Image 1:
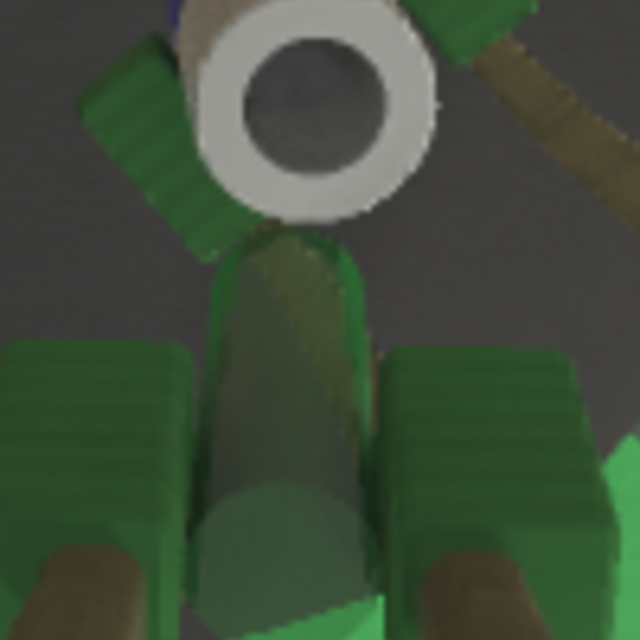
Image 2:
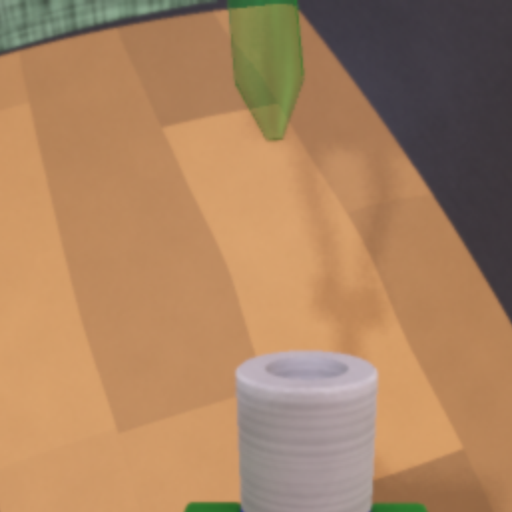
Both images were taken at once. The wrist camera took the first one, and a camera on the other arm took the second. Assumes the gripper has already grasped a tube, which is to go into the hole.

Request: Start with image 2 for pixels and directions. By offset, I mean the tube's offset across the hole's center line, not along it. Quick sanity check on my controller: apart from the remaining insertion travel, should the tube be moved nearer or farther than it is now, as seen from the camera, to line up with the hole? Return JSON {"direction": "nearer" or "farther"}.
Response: {"direction": "nearer"}
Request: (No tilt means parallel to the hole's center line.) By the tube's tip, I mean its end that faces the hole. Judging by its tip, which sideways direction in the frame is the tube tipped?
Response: Right
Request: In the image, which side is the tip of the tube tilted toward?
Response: Right
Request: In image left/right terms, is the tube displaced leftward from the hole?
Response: Yes
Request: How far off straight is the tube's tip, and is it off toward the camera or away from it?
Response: 5°, toward the camera
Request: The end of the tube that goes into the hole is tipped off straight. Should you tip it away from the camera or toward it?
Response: away
